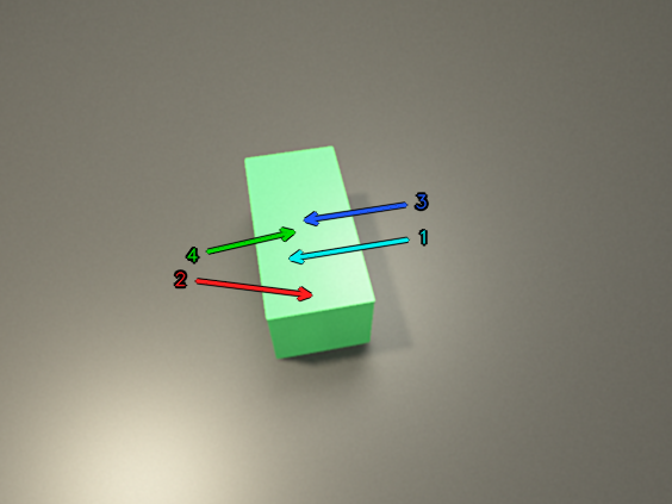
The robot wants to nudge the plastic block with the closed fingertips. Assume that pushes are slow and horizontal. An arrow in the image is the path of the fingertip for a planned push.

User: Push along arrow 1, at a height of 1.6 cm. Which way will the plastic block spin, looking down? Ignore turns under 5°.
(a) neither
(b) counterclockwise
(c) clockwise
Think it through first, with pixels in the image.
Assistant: The push goes from [406, 239] to [291, 258].
In the image, it goes mostly left.
The center of mass is at [305, 247]. Projected to the push's height, it's at [306, 256].
The push's line passes through the center of mass.
Pushing left, through the center of mass, slides it with almost no turn.
Answer: a
